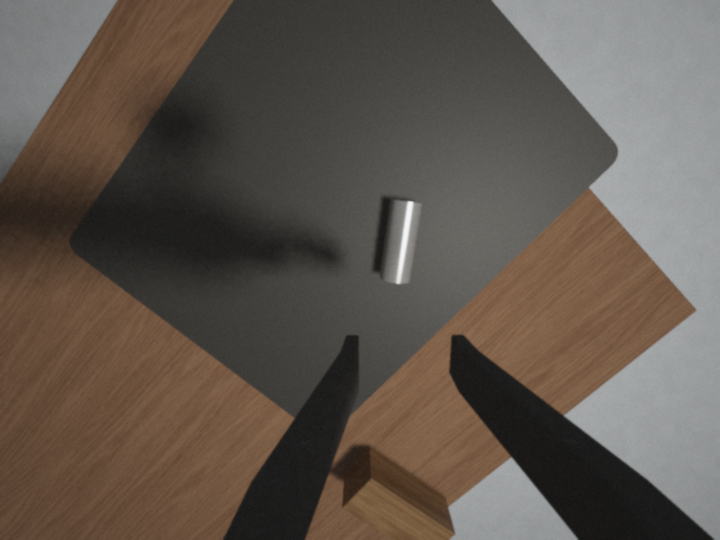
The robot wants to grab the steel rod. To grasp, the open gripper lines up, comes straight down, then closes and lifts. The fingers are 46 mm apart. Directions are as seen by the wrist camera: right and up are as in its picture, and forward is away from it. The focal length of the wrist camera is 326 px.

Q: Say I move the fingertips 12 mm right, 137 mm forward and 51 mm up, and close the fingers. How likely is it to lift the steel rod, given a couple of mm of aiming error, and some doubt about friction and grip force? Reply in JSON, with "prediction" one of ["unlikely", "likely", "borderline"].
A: {"prediction": "borderline"}
